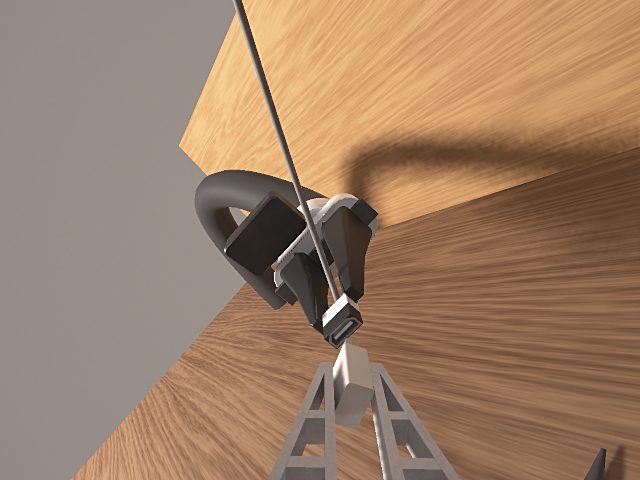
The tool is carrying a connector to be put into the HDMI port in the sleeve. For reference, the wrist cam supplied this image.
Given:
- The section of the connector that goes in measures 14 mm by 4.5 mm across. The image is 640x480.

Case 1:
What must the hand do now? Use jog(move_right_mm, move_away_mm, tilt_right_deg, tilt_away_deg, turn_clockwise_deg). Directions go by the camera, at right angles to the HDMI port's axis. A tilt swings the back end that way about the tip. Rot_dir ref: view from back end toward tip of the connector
jog(0.1, -2.2, 2, -2, 23)
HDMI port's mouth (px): [343, 331]
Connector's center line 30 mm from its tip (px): [352, 405]
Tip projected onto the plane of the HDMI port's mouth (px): [344, 335]
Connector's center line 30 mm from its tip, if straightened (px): [355, 402]
